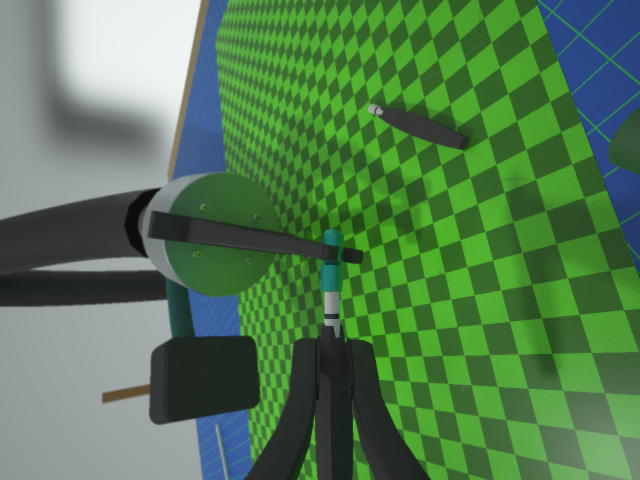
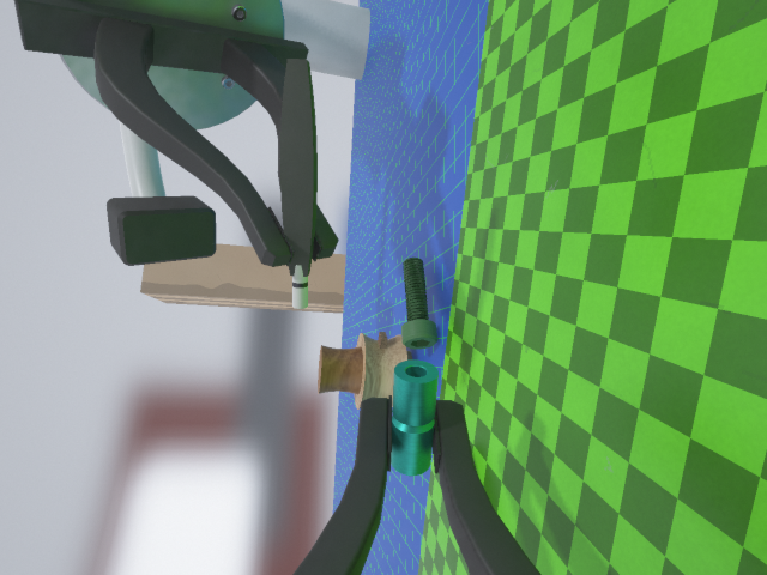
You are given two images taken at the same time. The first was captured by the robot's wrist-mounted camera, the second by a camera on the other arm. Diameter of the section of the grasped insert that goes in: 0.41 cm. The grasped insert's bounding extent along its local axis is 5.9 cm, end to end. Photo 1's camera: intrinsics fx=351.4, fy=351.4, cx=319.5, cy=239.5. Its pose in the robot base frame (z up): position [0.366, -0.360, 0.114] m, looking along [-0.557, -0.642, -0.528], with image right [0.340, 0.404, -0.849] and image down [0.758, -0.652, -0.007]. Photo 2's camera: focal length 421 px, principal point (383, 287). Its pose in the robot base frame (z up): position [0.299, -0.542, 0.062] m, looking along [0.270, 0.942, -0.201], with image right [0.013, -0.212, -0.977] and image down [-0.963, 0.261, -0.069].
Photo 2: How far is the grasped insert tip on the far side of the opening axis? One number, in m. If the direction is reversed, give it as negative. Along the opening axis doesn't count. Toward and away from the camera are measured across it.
0.0330
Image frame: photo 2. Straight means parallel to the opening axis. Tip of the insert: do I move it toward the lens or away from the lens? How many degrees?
Away from the lens, 3.3°
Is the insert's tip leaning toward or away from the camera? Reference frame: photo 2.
It's leaning toward the camera.
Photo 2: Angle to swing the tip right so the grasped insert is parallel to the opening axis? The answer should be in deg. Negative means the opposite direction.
1.2
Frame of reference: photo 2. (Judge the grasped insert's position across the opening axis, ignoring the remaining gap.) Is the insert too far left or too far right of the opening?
left
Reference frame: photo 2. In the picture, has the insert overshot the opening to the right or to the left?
It has overshot to the left.
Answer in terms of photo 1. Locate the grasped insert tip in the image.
(331, 291)
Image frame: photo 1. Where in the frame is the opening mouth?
(331, 291)
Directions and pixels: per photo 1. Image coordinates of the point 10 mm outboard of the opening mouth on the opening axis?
(330, 317)
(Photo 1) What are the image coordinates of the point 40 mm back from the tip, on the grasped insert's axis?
(334, 452)
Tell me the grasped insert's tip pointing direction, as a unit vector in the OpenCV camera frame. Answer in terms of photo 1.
[-0.01, -0.98, 0.18]
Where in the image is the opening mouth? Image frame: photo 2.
(416, 370)
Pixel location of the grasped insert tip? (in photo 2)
(300, 306)
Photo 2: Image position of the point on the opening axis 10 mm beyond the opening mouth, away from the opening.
(419, 325)
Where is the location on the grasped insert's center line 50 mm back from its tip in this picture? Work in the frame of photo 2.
(298, 104)
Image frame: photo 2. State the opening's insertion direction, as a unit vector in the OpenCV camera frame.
[-0.03, 0.94, 0.34]
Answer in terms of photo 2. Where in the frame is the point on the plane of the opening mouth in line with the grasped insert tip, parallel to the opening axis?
(300, 307)
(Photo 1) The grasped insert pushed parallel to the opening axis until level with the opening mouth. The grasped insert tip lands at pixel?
(331, 290)
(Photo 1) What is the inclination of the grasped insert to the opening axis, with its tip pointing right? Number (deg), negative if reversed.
-3.0
